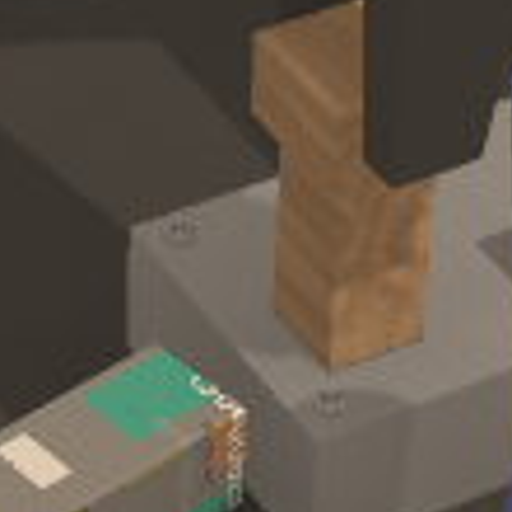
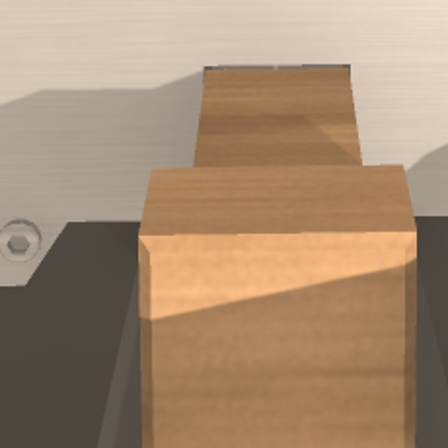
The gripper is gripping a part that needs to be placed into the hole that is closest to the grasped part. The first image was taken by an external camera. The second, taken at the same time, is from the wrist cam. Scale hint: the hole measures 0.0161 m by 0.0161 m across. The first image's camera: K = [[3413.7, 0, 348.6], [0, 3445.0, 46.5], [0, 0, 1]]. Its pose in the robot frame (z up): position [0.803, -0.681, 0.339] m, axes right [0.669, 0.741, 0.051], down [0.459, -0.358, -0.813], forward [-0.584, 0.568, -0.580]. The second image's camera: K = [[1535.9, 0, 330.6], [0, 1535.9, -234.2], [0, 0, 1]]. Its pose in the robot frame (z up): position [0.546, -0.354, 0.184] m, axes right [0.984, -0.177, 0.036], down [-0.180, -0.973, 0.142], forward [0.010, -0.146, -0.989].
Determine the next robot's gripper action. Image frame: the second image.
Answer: It's lined up and straight, so push it straight in.
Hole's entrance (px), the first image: (347, 323)
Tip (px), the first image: (347, 323)
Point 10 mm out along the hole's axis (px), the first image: (351, 269)
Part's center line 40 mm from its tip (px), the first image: (361, 96)
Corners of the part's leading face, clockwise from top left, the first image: (272, 308), (364, 275), (422, 337), (329, 372)
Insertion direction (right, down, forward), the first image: [-0.05, 0.81, 0.58]
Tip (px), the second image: (277, 137)
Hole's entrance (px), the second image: (277, 135)
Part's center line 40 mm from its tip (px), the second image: (278, 318)
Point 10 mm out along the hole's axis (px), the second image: (277, 172)
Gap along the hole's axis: 0 mm
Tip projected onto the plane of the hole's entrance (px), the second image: (277, 136)
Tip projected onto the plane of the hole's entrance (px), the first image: (347, 323)

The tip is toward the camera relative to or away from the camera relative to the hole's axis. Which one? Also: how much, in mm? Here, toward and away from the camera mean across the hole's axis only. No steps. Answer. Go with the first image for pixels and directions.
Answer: 0 mm
